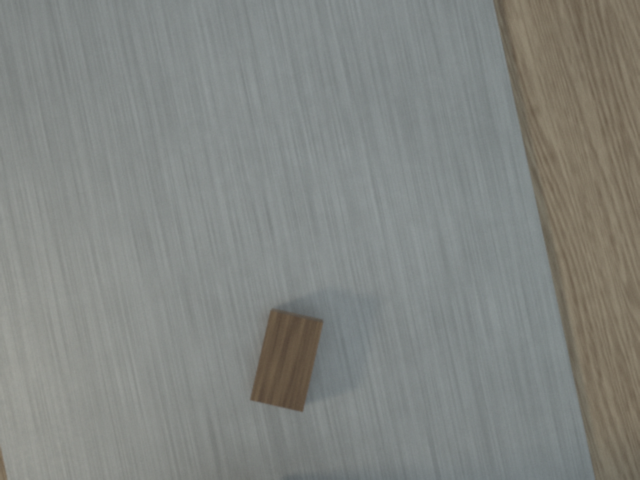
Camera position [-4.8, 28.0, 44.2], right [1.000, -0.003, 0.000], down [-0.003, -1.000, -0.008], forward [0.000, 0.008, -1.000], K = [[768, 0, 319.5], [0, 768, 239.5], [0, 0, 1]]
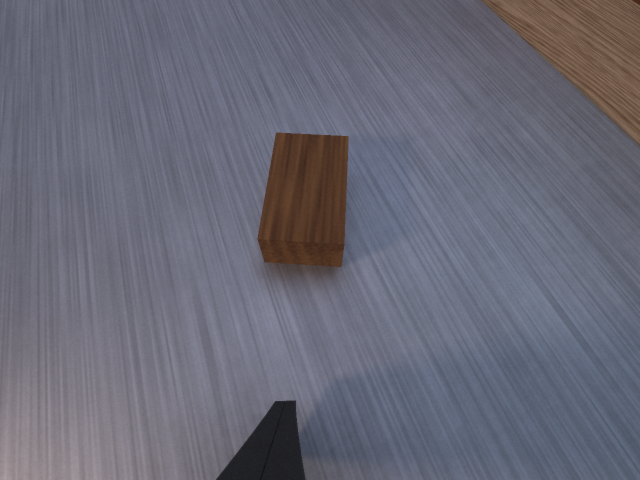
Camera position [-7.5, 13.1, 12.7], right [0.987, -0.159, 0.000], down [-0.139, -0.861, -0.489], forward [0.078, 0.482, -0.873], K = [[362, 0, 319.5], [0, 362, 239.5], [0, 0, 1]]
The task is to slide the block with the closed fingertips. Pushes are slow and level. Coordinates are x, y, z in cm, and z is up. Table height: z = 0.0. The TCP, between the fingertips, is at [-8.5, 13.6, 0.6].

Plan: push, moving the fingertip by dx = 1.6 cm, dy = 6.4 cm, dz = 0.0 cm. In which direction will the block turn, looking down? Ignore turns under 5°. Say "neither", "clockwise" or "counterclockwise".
neither

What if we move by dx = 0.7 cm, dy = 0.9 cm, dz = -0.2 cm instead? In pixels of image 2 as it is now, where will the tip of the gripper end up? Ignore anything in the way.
[305, 394]

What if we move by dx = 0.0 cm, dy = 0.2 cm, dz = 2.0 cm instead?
[278, 416]

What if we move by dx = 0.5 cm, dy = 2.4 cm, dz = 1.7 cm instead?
[287, 331]

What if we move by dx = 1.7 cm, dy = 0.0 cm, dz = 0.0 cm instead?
[342, 419]

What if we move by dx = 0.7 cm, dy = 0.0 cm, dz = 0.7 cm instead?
[309, 424]

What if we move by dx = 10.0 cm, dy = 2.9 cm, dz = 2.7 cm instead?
[607, 253]
